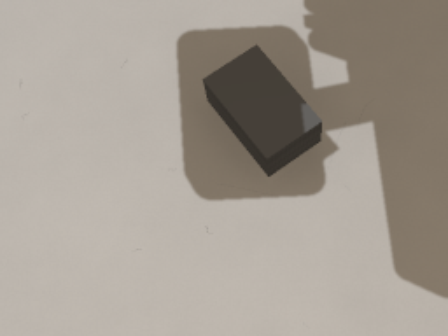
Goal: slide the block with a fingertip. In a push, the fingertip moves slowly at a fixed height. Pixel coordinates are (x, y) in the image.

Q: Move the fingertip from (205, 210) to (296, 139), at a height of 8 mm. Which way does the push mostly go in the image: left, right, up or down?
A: right

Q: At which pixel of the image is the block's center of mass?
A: (262, 110)

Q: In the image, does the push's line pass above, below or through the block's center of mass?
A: Below it

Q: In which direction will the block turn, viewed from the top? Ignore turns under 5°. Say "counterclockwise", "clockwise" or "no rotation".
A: counterclockwise
